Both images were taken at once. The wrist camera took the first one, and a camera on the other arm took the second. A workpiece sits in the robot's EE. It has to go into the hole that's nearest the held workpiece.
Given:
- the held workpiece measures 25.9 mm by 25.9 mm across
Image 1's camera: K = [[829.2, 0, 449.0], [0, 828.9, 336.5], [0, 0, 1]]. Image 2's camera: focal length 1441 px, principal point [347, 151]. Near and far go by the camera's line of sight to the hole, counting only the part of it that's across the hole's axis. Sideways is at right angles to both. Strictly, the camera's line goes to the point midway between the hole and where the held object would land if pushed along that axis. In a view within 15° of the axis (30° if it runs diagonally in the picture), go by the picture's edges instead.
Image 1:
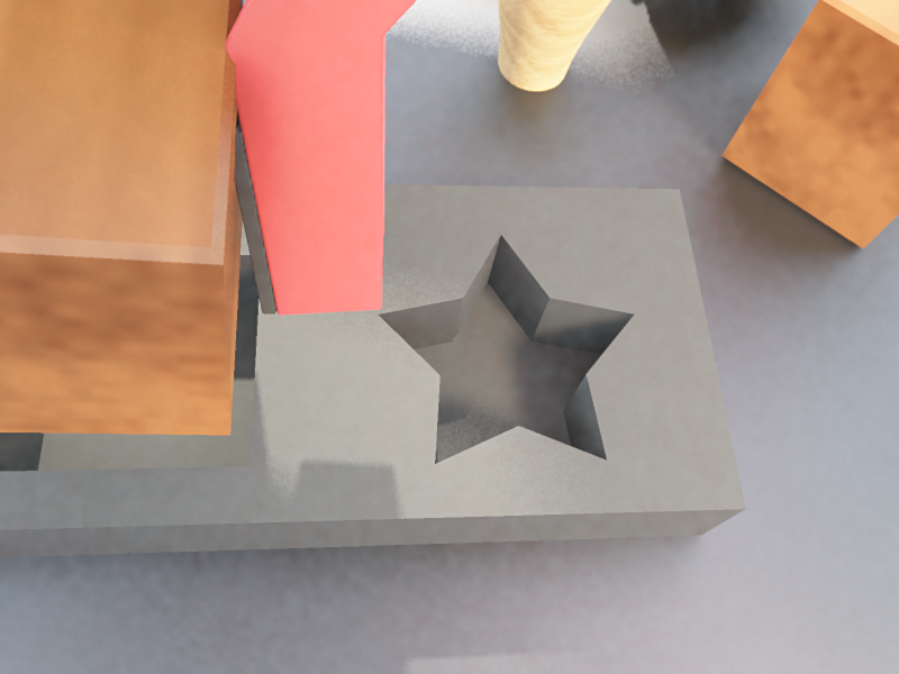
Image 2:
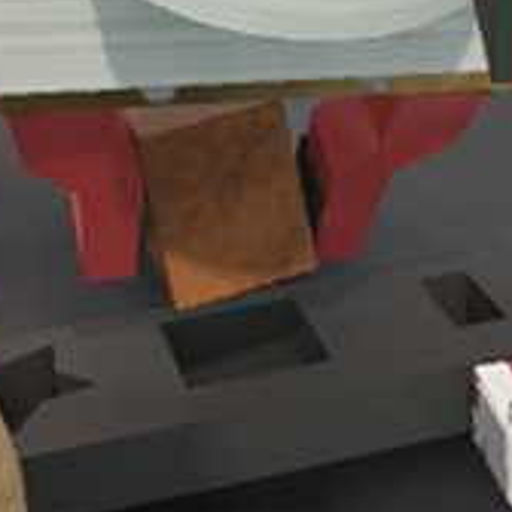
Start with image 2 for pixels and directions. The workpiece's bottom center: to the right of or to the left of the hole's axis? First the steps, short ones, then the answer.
Bottom at [232, 263], hole at [243, 341]
Gap along the axis ≈ 15.2 mm
Pushed straight in, it lands at [239, 336]
Its miss has a component of 3.3 px left
Scale that way ≈ 5.36 px/mm
Offset = 3.3 / 5.36 = 0.6 mm
=> left
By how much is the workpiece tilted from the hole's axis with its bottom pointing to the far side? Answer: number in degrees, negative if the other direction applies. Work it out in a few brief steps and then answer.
If it were straight, the workpiece would be seen about 65° from end-on
It's seen about 64° from end-on
Its tail end leans 65 - 64 = 1° to the near side, so its bottom points to the far side
=> 1
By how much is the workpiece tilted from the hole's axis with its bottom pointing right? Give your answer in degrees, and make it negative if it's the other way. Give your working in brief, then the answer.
Bottom at [232, 263]
30 mm back along its center line: [197, 113]
If it were straight, that would be at [217, 109]
The difference has a component of 20.6 px left
At about 5.69 px/mm, that's 20.6 / 5.69 = 3.6 mm
Its tail end leans asin(3.6 / 30) = 7° that way, so its bottom points right
=> 7
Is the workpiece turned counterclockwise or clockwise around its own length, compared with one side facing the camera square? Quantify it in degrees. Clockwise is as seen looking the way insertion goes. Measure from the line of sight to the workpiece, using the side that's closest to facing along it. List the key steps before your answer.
Across its bottom, its midline runs from [168, 283] to [295, 244]
Square to the camera, that would run from [167, 279] to [297, 247]
So it's rolled about 8° counterclockwise
=> 8 degrees counterclockwise
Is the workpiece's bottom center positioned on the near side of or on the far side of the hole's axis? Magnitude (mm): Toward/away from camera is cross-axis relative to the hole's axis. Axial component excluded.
1.8 mm to the far side
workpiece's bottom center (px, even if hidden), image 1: [99, 308]
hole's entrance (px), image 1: [136, 355]
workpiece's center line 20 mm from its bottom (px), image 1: [59, 187]
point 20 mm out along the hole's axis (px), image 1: [84, 266]
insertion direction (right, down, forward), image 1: [-0.10, 0.43, 0.90]
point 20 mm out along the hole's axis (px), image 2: [234, 243]
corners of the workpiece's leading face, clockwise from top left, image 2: [156, 256], [278, 220], [313, 270], [181, 311]
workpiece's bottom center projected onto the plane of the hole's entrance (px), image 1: [137, 370]
